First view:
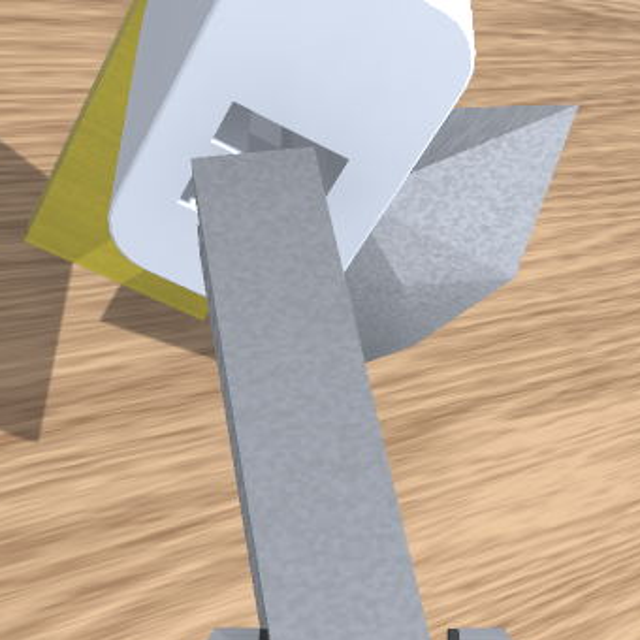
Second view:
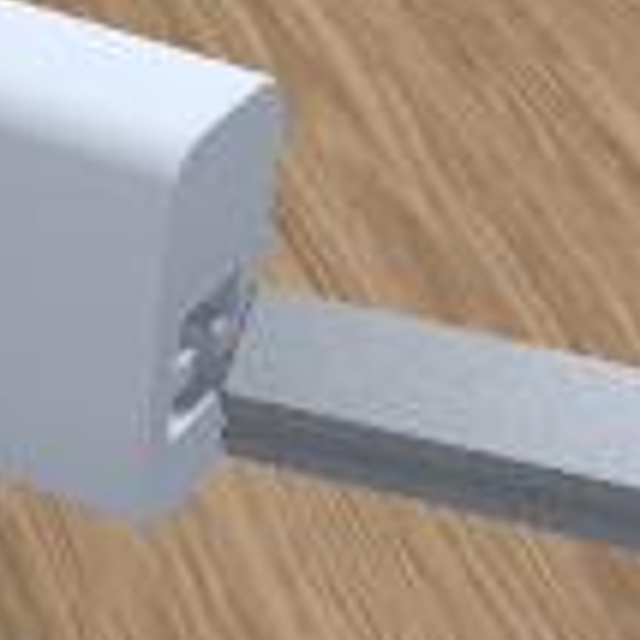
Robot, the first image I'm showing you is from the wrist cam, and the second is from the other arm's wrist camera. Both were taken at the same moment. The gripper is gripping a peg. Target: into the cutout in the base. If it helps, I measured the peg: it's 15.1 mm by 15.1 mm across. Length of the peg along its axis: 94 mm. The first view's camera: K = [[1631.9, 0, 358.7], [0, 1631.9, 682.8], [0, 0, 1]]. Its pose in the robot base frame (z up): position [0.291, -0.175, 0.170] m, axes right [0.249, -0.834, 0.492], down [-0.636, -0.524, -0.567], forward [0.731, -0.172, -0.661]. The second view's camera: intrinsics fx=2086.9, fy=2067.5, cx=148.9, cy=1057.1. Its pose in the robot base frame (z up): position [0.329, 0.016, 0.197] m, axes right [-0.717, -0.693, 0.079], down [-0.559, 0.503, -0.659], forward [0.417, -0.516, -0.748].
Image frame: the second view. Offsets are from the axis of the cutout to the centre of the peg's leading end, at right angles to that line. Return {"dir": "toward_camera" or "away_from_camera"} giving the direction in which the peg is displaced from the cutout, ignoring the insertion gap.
{"dir": "toward_camera"}
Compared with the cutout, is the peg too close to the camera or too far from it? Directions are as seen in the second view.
Too close
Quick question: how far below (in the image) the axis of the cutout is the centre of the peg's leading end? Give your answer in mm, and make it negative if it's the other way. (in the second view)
0.5
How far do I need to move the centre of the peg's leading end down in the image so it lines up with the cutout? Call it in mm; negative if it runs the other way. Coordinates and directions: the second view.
-0.5
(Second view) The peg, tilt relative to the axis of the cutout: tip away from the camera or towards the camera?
towards
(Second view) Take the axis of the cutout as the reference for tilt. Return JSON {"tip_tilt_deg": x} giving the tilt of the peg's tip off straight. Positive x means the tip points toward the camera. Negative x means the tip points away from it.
{"tip_tilt_deg": 9}
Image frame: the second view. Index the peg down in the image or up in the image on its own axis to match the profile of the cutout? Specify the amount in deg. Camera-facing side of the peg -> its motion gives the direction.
up, 29°
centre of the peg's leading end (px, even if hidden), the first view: (254, 199)
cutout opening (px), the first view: (262, 181)
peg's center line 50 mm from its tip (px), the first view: (312, 492)
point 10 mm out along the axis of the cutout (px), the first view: (259, 226)
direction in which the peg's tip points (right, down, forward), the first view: [-0.16, -0.80, 0.57]
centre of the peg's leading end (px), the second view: (237, 370)
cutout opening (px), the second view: (205, 355)
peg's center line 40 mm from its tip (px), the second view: (554, 442)
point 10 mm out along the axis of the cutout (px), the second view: (277, 380)
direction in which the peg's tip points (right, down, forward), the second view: [-0.95, -0.27, 0.13]
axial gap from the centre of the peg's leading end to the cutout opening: 4.8 mm
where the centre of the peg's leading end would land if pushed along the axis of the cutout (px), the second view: (202, 358)
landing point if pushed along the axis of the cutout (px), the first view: (256, 178)
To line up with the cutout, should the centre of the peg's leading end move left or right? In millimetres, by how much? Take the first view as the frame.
right, 0.8 mm
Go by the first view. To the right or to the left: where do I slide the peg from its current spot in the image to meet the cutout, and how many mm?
To the right, 0.8 mm
